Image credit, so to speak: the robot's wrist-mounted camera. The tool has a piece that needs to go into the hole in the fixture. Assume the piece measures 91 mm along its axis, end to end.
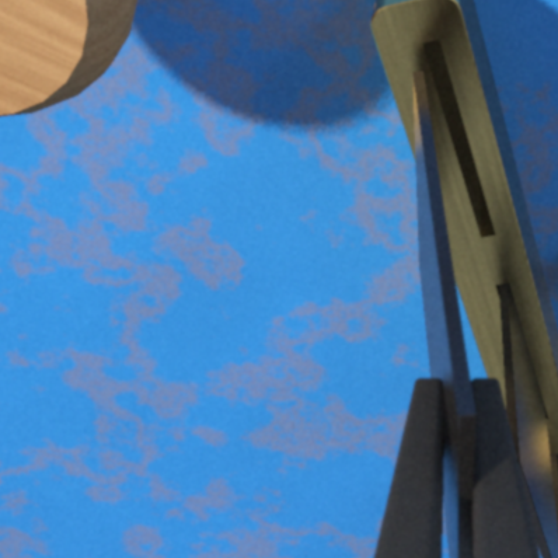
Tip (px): [420, 174]
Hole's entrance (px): [461, 146]
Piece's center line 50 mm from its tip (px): [439, 331]
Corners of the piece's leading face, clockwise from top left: [412, 71], [423, 71], [427, 263], [418, 263]
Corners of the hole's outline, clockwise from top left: [422, 43], [439, 39], [495, 234], [481, 237]
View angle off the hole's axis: 31°
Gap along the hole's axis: 5.7 mm
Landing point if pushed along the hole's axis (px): [421, 161]
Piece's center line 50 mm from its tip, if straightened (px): [410, 330]
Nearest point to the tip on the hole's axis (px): [461, 159]
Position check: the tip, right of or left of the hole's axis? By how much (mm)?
Left, 9.1 mm
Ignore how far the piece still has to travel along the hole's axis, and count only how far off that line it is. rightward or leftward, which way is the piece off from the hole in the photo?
leftward
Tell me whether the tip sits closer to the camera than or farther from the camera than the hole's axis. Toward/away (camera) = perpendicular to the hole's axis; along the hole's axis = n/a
Farther
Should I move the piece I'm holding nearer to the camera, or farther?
I should move it nearer.
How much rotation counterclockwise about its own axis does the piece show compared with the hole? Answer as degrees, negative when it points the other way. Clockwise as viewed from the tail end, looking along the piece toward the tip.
-14
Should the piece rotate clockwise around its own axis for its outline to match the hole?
No
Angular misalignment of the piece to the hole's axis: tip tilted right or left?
Left
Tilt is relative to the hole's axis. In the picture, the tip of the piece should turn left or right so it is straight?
right
